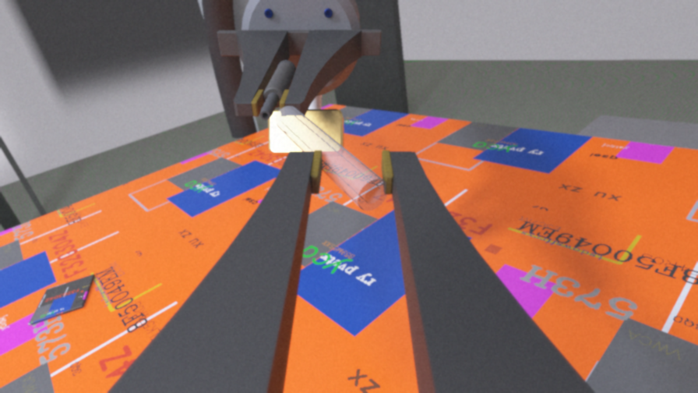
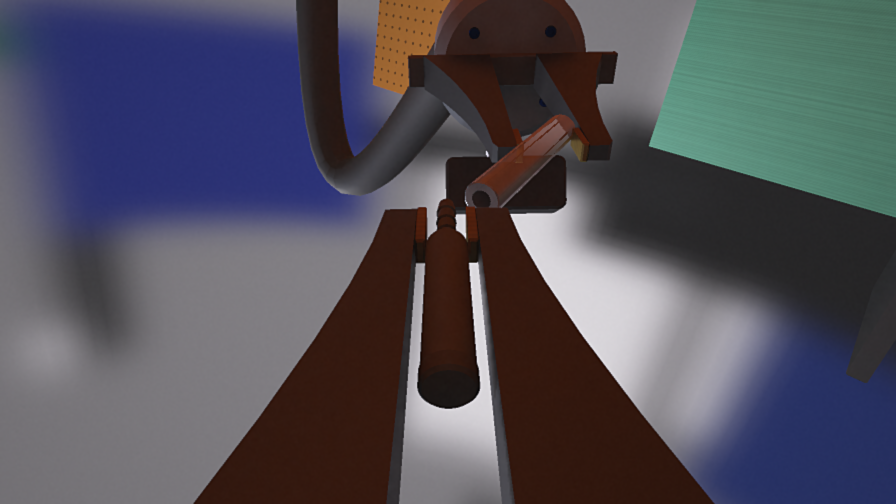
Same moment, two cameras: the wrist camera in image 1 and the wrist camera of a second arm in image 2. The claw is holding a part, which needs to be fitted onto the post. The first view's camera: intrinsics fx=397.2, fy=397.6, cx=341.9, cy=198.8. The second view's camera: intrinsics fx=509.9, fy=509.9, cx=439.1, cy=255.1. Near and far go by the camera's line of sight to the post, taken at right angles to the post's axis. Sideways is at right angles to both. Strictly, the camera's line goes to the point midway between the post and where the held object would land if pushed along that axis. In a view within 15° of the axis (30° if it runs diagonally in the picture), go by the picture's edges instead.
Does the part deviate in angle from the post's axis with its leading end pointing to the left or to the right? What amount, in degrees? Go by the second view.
30° left

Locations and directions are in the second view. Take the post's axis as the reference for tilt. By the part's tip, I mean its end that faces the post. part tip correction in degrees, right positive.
30
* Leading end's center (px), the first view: (287, 118)
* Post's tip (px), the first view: (265, 115)
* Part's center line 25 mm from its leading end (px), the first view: (319, 147)
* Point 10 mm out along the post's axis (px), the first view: (259, 127)
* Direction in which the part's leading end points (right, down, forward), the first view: [-0.49, -0.49, 0.72]
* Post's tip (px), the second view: (446, 205)
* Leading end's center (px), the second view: (481, 200)
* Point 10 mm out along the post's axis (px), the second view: (445, 186)
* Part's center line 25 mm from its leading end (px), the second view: (523, 162)
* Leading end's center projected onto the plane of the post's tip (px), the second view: (481, 204)
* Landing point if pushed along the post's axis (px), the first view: (288, 115)
